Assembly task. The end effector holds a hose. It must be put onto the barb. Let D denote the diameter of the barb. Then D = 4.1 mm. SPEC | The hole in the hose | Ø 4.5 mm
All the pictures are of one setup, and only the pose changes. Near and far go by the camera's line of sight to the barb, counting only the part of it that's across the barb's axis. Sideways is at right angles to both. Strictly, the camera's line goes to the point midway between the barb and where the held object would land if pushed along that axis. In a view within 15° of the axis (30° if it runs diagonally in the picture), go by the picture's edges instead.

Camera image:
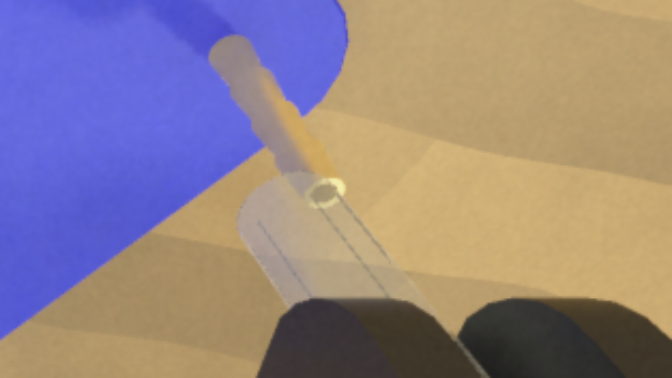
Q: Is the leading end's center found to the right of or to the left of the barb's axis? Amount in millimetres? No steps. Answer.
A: 3.2 mm left
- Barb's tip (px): (324, 193)
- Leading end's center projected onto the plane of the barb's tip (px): (276, 196)

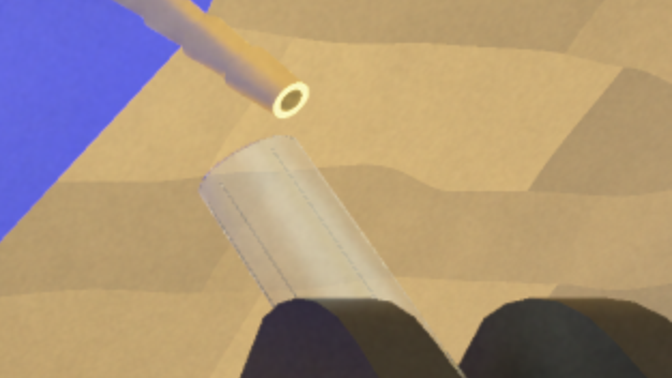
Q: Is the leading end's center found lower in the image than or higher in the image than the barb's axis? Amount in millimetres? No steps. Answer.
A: 5.9 mm lower
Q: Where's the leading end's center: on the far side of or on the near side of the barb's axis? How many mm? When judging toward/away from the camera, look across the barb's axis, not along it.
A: 3.5 mm to the near side
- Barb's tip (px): (291, 100)
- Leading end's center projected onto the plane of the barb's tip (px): (216, 141)

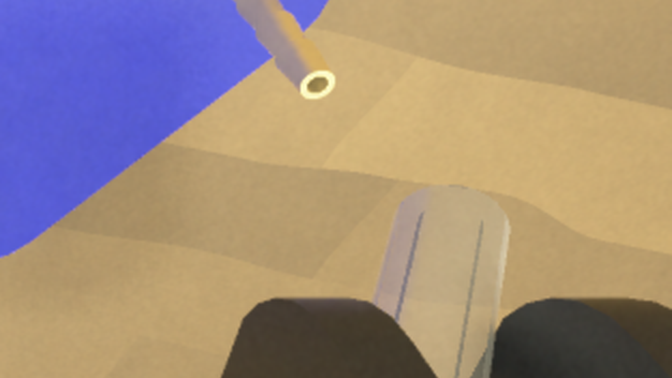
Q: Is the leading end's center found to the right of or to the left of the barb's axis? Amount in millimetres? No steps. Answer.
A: 1.7 mm right
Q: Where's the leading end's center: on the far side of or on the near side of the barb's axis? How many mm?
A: 1.5 mm to the near side
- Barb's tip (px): (317, 84)
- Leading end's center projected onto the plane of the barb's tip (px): (326, 65)

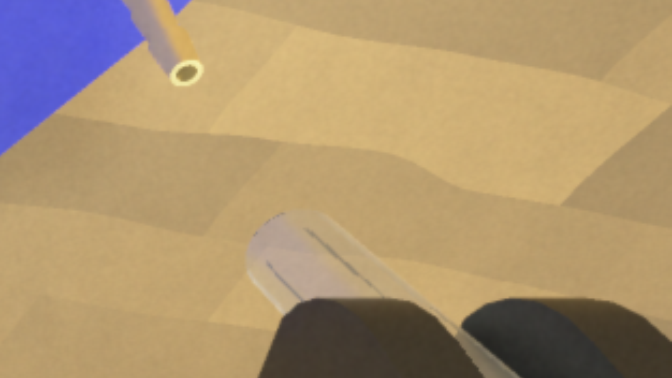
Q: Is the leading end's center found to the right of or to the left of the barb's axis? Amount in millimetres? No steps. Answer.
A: 0.1 mm right
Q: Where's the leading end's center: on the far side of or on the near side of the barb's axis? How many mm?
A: 0.1 mm to the near side
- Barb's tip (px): (186, 73)
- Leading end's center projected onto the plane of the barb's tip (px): (187, 71)

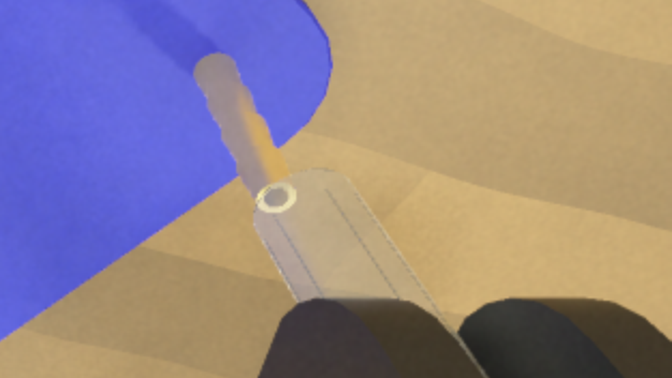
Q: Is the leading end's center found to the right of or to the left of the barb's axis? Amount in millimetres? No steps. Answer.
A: 1.5 mm right
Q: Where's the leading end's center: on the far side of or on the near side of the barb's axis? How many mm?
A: 2.3 mm to the near side
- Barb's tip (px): (276, 197)
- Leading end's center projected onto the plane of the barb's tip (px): (284, 171)

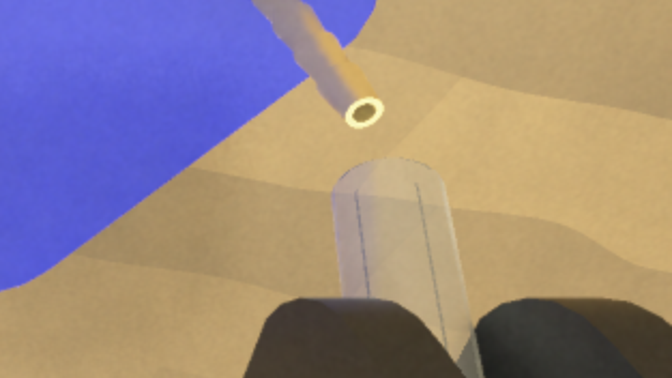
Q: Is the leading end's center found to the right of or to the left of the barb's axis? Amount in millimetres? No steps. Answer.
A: 2.3 mm left
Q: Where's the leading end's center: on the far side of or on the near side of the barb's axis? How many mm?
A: 4.3 mm to the near side
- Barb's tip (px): (364, 112)
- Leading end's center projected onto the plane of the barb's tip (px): (318, 98)

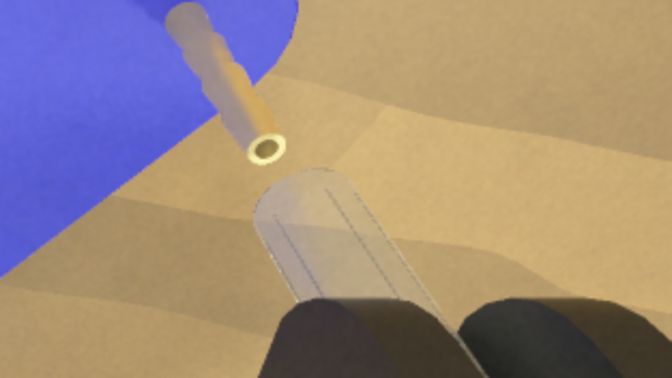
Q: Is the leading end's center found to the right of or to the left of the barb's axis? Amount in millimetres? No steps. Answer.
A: 0.0 mm
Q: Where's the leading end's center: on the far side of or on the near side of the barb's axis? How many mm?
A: 0.0 mm
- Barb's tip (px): (266, 149)
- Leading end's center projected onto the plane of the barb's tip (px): (266, 149)
